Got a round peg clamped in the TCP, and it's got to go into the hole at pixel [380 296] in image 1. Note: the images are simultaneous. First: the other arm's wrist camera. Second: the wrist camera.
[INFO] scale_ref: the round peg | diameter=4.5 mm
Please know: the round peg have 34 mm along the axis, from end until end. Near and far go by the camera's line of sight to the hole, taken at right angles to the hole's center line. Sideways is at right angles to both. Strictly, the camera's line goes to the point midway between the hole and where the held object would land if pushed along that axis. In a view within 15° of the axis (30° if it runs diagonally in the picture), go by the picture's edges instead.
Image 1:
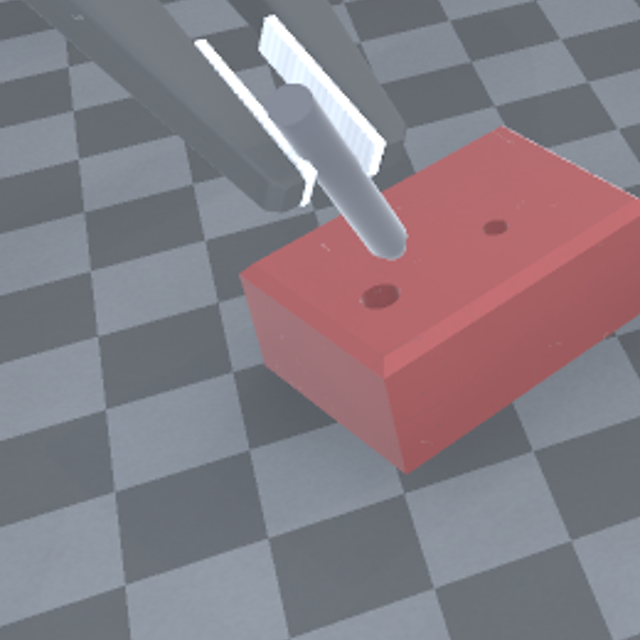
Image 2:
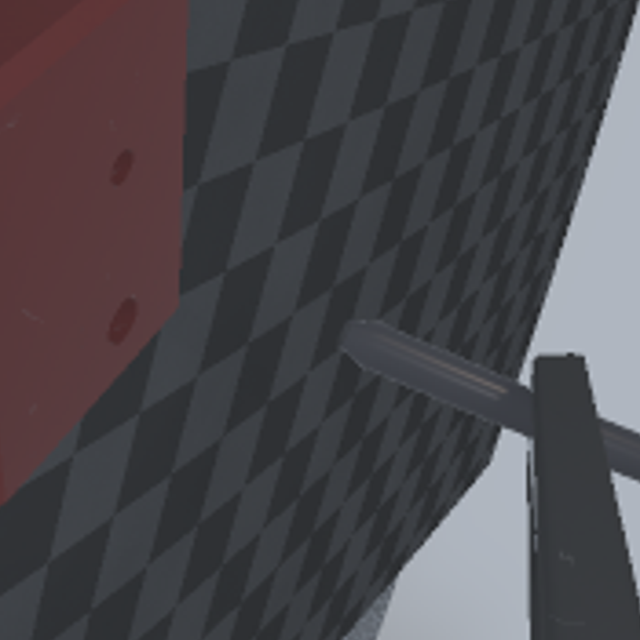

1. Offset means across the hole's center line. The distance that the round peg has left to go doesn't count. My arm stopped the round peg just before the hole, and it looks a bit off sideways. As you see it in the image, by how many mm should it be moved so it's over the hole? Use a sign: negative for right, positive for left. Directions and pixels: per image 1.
+2.7 mm
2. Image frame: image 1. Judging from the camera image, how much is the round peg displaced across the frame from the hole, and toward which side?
2.7 mm toward the right
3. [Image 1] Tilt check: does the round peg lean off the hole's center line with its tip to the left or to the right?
Right
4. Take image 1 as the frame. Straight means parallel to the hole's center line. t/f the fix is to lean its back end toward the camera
false
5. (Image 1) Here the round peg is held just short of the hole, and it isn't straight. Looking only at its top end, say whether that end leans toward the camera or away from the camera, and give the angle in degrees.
Toward the camera, 27°
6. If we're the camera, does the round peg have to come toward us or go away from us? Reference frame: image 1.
away from us
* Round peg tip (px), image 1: (393, 248)
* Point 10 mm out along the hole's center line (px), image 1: (365, 231)
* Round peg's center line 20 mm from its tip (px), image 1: (337, 170)
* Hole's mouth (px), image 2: (123, 321)
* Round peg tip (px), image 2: (344, 332)
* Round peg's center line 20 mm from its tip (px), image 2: (532, 414)
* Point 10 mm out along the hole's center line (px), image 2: (222, 366)
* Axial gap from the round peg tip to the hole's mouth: 15.8 mm
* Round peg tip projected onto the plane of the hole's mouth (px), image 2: (195, 269)
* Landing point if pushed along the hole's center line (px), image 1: (417, 355)
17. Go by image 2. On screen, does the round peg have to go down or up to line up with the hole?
Down
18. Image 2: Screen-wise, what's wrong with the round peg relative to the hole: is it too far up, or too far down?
It's too far up on the screen.
